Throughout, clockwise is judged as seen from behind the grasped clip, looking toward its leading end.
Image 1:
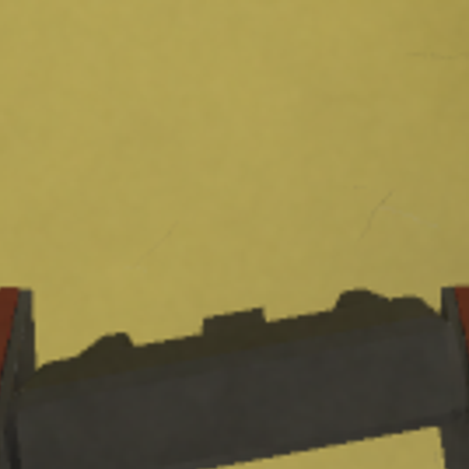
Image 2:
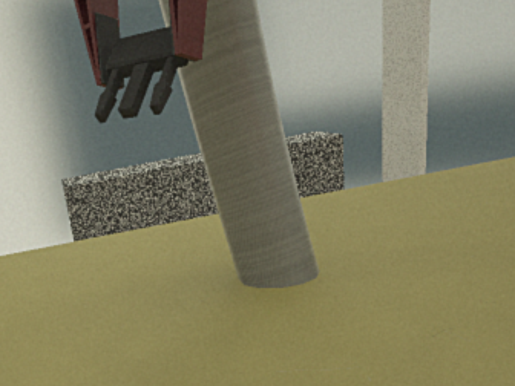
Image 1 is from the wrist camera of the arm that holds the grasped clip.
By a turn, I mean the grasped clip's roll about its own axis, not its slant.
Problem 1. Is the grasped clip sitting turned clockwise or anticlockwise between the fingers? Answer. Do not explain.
anticlockwise
